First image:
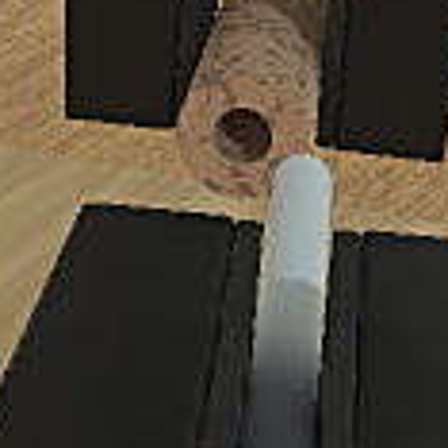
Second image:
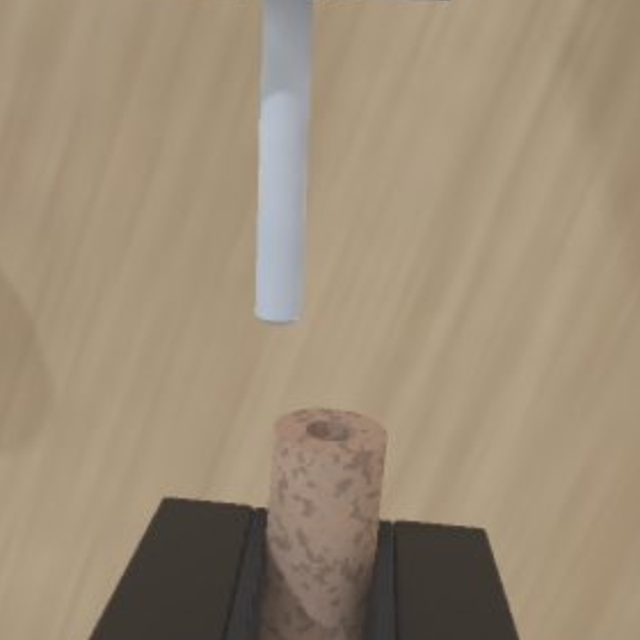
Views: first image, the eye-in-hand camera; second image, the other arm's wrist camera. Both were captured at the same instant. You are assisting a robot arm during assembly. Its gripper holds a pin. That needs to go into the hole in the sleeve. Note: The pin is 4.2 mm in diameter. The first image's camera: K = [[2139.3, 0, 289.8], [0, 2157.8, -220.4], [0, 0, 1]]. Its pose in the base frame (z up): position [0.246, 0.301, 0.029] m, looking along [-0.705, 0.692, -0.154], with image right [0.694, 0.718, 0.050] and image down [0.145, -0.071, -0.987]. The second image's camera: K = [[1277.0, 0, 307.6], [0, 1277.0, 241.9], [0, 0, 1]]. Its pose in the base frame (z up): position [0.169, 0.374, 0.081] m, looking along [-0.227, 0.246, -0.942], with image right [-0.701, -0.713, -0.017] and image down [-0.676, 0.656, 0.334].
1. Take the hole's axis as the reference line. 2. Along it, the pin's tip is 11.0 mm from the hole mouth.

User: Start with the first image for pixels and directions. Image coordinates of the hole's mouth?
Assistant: (242, 136)
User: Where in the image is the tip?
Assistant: (303, 177)
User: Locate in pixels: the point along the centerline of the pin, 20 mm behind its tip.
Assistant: (291, 303)
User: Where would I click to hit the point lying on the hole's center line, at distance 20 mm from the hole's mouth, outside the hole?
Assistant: (210, 246)
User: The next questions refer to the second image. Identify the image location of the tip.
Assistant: (278, 320)
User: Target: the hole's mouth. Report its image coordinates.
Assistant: (331, 430)
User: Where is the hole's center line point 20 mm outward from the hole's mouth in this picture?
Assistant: (350, 223)
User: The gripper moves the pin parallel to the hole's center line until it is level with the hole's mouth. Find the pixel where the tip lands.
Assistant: (269, 433)
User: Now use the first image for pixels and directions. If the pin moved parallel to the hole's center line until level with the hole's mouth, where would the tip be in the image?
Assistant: (315, 121)
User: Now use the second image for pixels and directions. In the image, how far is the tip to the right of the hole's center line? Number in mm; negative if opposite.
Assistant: -5.7
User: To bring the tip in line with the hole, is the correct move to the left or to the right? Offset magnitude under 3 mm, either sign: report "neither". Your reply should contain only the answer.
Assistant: right
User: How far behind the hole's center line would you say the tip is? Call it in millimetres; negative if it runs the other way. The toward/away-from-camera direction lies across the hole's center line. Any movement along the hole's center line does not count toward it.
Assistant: -1.8
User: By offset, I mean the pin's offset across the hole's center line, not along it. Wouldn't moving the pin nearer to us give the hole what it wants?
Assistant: No
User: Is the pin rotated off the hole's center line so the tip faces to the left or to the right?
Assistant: right
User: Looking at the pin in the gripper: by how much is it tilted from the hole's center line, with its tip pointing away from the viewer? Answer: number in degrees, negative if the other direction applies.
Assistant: 0
